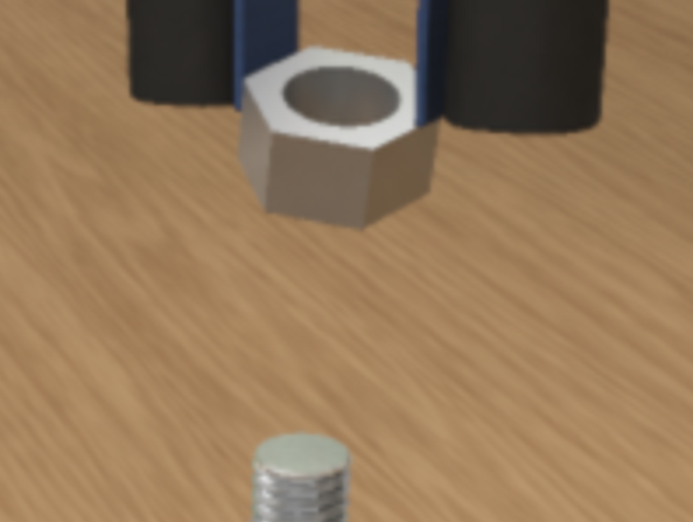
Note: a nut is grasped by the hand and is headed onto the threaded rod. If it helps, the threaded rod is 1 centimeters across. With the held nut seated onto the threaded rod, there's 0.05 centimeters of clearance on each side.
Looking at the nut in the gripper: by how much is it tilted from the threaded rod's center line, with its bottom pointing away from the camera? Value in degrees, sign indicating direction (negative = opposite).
+13
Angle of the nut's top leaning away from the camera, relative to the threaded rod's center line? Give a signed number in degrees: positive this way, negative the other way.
-13
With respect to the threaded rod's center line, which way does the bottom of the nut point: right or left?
Left
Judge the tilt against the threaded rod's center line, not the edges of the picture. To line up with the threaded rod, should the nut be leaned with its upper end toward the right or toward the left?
Its upper end should be leaned toward the left.
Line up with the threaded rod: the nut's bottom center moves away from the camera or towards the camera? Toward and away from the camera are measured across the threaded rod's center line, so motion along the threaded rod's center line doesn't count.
Towards
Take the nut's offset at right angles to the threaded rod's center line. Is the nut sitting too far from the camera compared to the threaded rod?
Yes
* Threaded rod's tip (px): (302, 452)
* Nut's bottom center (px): (332, 178)
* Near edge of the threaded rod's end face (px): (301, 473)
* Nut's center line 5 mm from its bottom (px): (337, 130)
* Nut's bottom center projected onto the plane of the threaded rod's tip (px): (321, 435)
